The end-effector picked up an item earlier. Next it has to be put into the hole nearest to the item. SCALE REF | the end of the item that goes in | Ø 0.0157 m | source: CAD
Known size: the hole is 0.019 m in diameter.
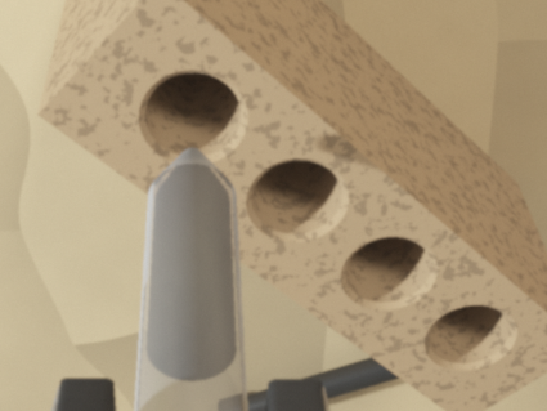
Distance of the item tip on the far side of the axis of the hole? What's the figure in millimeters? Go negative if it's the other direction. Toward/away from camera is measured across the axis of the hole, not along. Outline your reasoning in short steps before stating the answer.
Tip at [192, 156], hole at [193, 119]
Gap along the axis ≈ 12.0 mm
Pushed straight in, it lands at [192, 123]
Its miss has a component of 3.7 px farther from the camera
Scale that way ≈ 4.45 px/mm
Offset = 3.7 / 4.45 = 0.8 mm
Answer: 0.8
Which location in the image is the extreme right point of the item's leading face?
[202, 156]
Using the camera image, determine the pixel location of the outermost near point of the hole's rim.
[193, 75]
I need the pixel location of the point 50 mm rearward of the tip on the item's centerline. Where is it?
[191, 342]
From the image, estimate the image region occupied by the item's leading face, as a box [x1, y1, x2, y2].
[182, 147, 202, 165]
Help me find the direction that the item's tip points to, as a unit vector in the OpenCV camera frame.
[0.01, -0.66, 0.75]
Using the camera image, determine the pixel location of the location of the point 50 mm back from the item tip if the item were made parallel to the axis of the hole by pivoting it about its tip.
[190, 342]
